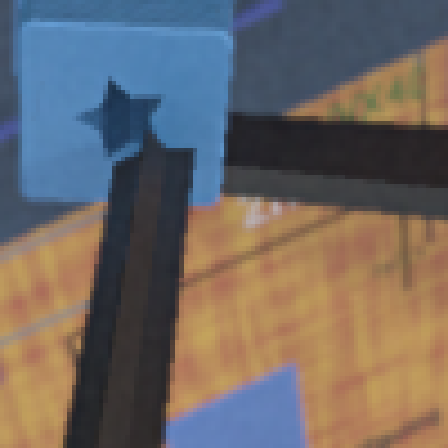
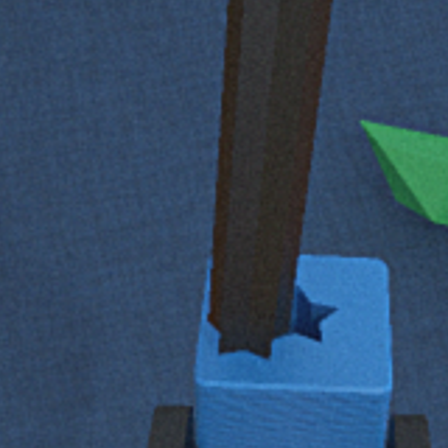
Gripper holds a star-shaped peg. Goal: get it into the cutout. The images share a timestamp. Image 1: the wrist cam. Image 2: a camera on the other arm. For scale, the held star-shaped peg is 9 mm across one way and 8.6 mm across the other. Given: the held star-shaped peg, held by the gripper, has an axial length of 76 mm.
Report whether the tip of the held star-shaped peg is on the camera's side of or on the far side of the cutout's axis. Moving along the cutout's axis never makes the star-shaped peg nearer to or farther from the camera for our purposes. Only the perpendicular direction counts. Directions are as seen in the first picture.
Far side

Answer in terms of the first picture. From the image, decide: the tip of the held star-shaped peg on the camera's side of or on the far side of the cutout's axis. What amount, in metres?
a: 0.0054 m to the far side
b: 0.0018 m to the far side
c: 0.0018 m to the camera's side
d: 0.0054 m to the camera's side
a

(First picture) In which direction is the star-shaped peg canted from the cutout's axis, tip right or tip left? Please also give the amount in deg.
4° right

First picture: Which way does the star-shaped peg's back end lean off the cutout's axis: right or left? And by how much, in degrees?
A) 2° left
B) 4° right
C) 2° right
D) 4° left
D

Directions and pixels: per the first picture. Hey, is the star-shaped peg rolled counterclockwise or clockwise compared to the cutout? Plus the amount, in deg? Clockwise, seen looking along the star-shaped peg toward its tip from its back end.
2° clockwise

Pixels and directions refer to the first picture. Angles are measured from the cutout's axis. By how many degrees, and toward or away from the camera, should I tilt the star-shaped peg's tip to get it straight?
4 degrees, toward the camera.

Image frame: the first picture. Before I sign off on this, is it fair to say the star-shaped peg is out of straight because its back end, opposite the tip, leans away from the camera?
No

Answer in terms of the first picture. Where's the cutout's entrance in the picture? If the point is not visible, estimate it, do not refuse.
(123, 119)

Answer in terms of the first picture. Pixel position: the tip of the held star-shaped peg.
(158, 167)

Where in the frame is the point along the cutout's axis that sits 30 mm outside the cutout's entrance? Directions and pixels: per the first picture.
(120, 291)

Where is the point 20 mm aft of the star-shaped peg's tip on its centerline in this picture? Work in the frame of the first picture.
(144, 265)

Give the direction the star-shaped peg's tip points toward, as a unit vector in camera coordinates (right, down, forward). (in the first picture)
[0.04, -0.63, 0.78]

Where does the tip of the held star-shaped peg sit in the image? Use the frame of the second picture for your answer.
(247, 334)

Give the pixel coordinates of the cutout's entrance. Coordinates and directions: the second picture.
(296, 315)

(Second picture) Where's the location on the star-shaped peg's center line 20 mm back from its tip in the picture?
(262, 178)

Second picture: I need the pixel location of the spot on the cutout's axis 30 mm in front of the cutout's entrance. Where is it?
(306, 81)

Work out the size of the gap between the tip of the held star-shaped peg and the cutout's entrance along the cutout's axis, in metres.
0.0006

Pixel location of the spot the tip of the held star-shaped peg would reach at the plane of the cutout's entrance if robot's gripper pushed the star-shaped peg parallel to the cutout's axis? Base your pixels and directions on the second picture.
(247, 338)

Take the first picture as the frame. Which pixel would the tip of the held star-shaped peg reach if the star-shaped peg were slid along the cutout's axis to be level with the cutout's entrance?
(157, 164)

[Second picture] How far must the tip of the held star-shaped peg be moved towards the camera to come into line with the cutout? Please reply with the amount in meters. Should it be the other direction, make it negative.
-0.0037
